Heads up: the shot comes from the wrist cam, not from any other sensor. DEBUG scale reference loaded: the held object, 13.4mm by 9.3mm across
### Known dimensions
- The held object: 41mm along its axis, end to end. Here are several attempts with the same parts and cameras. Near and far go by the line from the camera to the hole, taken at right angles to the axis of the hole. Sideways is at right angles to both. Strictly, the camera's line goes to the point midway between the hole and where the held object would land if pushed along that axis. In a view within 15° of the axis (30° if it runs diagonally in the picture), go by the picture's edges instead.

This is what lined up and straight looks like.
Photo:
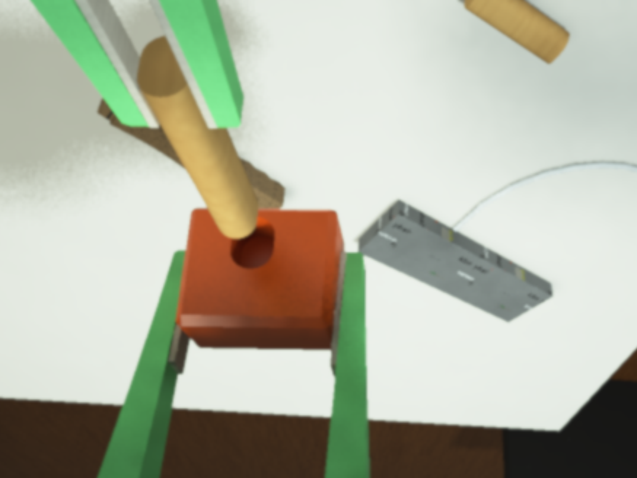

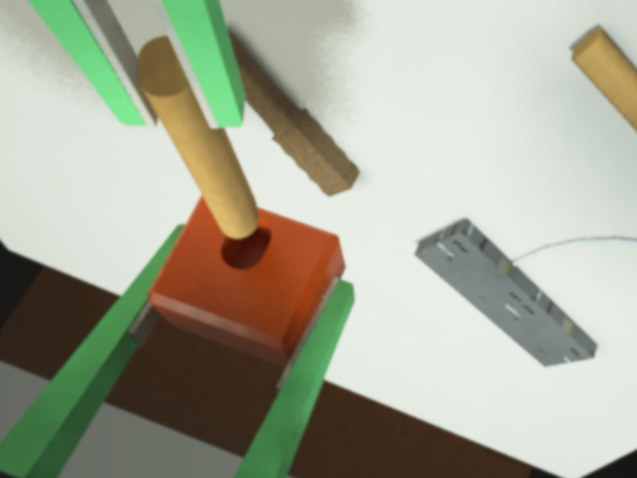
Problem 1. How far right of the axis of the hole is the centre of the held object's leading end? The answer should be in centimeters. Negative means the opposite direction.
0.15
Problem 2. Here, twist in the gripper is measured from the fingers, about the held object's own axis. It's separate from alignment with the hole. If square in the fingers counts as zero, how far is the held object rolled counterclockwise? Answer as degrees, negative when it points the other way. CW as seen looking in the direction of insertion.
11
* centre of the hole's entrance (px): x=246, y=242

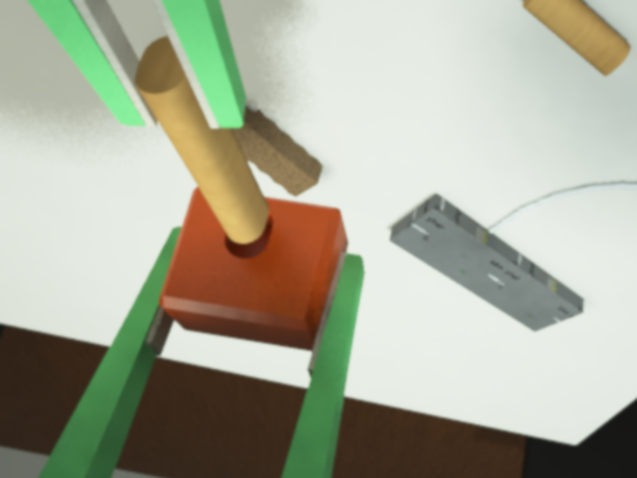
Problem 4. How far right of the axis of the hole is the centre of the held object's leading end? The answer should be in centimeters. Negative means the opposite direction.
0.11
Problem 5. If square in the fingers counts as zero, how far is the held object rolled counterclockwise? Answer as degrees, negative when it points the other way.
-9
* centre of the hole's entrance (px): x=248, y=231

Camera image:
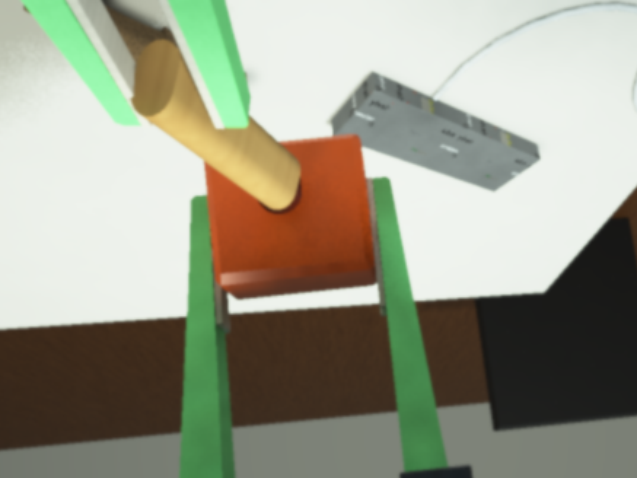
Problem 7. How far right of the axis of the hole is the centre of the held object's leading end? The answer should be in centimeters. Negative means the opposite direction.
0.09
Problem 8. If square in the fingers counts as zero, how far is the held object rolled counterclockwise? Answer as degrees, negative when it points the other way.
-14
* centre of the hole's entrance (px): x=278, y=183

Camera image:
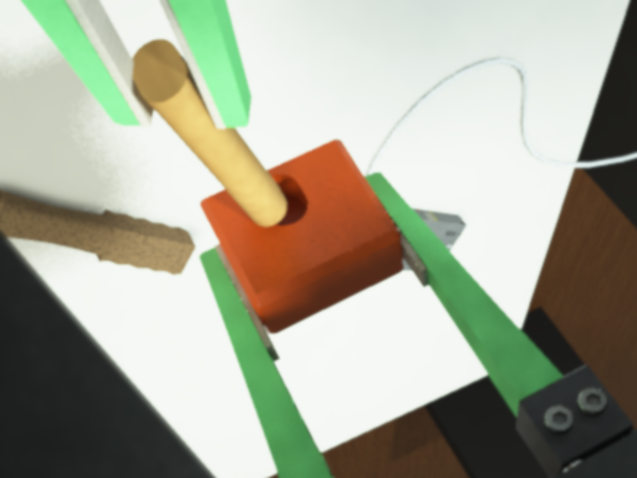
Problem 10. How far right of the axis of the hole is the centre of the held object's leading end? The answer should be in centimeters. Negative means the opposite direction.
-0.39
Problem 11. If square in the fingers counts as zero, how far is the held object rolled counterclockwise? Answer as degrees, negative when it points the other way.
30
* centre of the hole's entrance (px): x=281, y=199

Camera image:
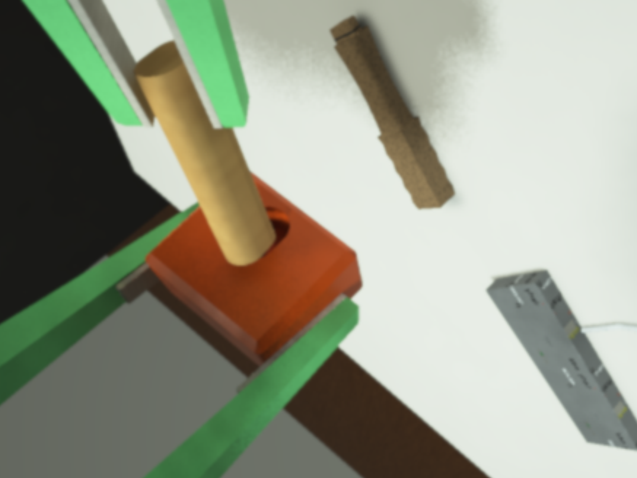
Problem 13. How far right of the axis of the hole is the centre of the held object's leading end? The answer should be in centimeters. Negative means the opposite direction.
-0.34
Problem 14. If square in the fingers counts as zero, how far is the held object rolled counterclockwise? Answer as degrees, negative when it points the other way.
-26
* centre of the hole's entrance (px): x=260, y=232

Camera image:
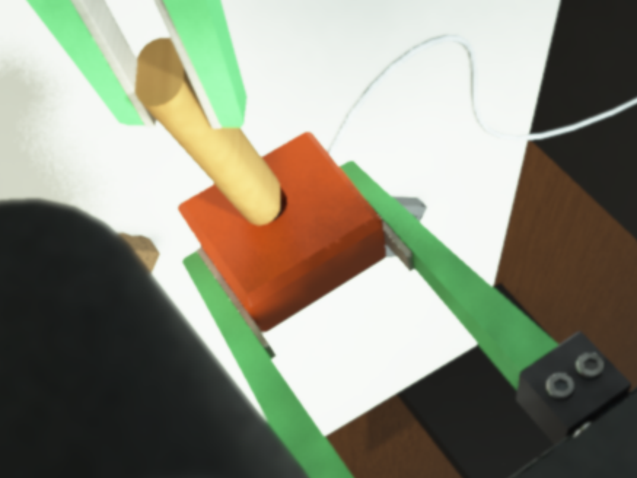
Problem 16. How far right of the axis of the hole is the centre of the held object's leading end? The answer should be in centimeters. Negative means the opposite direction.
0.02
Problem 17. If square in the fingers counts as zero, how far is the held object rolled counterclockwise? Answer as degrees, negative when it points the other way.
2
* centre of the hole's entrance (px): x=259, y=196

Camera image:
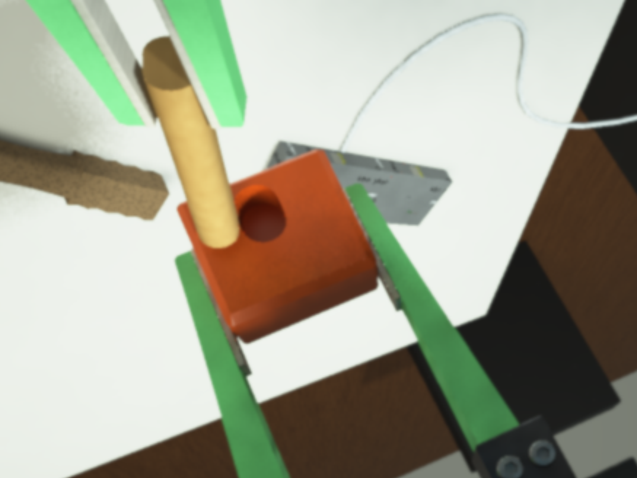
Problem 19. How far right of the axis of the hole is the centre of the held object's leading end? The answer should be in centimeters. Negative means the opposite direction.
-1.01
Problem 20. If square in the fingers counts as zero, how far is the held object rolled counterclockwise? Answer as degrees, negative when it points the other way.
12
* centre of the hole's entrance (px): x=259, y=213
